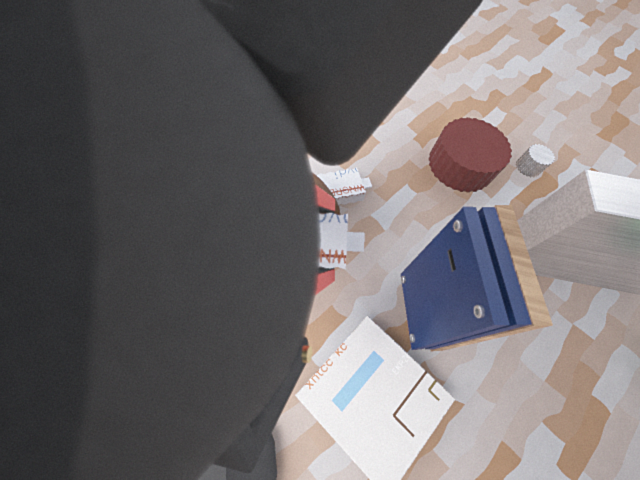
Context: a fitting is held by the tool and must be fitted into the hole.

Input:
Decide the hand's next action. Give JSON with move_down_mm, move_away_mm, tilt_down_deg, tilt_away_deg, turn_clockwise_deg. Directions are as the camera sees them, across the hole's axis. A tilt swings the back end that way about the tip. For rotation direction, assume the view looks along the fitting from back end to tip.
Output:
{"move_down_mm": 7.3, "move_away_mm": 0.4, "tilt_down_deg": 2, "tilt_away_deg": -1, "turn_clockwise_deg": -25}
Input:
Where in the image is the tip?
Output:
[363, 242]
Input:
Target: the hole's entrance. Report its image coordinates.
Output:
[451, 259]
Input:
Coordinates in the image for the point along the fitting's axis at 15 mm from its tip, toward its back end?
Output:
[326, 240]
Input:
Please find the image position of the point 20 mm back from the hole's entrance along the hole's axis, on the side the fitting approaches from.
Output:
[403, 260]
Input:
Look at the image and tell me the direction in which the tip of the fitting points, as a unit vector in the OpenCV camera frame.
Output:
[1.00, 0.04, 0.05]
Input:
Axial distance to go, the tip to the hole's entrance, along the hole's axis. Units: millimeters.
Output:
36.4 mm
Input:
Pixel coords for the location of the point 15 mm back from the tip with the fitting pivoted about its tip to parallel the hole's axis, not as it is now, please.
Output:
[326, 242]
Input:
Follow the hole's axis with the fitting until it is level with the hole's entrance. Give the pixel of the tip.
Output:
[451, 242]
